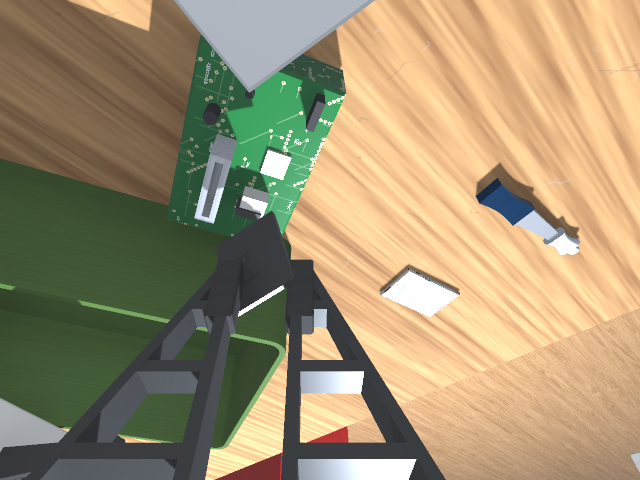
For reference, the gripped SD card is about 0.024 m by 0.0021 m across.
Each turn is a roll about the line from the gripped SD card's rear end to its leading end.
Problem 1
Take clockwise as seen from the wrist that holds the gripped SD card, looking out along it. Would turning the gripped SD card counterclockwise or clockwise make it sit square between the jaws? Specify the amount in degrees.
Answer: Clockwise, 30°
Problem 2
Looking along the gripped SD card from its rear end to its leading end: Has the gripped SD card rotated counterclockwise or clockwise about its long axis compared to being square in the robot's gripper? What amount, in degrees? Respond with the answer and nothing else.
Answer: Counterclockwise, 30°
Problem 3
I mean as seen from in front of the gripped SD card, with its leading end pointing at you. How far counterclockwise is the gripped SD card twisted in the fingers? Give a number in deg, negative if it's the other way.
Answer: -30
